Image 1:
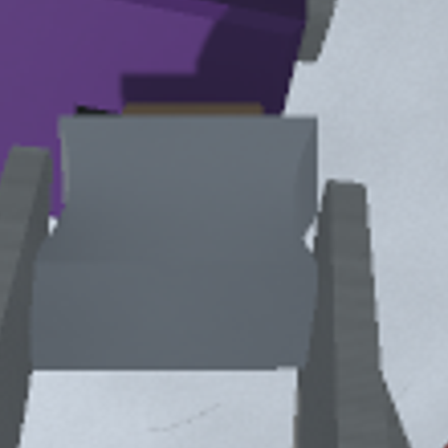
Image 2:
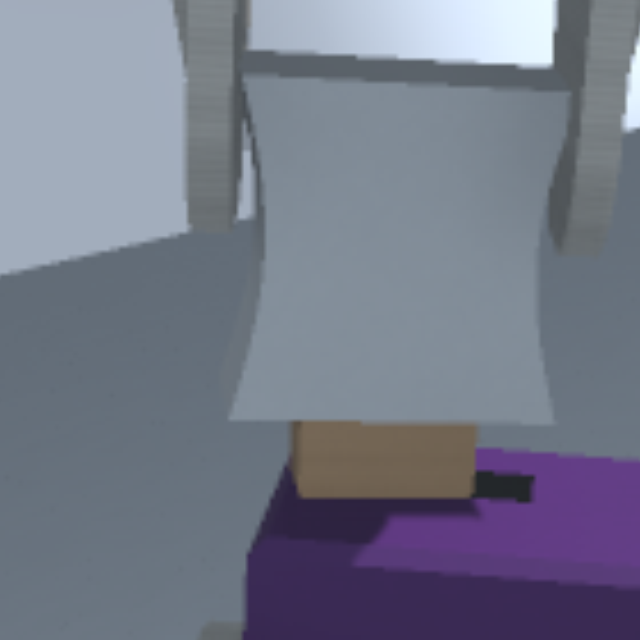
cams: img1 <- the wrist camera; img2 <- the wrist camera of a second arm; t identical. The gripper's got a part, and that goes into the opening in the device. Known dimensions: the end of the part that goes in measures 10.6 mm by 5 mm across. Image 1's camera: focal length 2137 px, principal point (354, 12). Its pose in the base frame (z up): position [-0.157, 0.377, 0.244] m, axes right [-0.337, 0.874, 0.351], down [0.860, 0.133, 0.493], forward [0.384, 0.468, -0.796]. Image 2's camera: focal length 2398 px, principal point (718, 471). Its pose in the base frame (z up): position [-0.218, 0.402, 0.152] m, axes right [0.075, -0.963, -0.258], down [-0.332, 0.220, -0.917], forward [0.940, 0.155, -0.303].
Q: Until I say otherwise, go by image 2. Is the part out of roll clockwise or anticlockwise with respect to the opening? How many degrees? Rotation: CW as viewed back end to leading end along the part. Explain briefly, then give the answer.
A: Across its leading end, its midline runs from (297, 485) to (461, 486)
Matched to the opening, that would run from (297, 478) to (462, 492)
So it's rolled about 13° anticlockwise
Final answer: anticlockwise, 13°
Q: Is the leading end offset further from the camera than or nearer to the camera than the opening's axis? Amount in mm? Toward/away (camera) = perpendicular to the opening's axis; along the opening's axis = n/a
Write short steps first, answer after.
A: Image 2: leading end at (380, 485), opening at (445, 481)
Image 1: leading end at (194, 130), opening at (139, 147)
Let g be the gap along the axis, d the offset away from image 2's camera, and s the offset to the right in image 2
s ≈ -4.0 mm
In image 2 it looks -0.5 mm out along the axis: 0.95 g + 0.33 d = -0.5
In image 1 it looks -1.9 mm out along the axis: 0.5 g + 0.87 d + 0.01 s = -1.9
Solving: g = 0.3 mm, d = -2.3 mm
Final answer: nearer, 2.3 mm
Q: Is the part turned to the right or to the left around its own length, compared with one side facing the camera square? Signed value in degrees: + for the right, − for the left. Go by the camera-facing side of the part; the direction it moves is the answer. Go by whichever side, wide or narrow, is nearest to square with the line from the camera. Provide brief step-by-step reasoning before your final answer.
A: Across its leading end, its midline runs from (297, 485) to (461, 486)
Square to the camera, that would run from (297, 480) to (462, 490)
So it's rolled about 9° to the right
Final answer: 9
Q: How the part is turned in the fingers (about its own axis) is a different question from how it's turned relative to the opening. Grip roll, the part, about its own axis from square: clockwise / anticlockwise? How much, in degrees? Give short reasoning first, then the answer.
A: Across its leading end, its midline runs from (297, 485) to (461, 486)
Square in the fingers, that would run from (297, 481) to (462, 489)
So it's rolled about 7° anticlockwise
Final answer: anticlockwise, 7°
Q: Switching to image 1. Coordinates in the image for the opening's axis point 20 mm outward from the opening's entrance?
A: (117, 289)
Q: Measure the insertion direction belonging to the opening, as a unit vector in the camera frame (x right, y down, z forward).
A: [-0.01, -0.44, 0.90]
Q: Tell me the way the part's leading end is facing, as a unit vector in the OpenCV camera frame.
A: [-0.01, -0.44, 0.90]
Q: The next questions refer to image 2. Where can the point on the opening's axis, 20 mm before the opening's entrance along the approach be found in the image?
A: (466, 167)
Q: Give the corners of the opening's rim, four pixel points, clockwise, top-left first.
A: (361, 461), (534, 475), (531, 502), (352, 488)
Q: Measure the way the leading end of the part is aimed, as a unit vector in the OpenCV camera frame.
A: [-0.10, 0.94, 0.31]
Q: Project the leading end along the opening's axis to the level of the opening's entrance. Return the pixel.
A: (379, 490)
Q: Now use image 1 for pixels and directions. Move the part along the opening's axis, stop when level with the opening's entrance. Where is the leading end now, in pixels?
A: (194, 128)
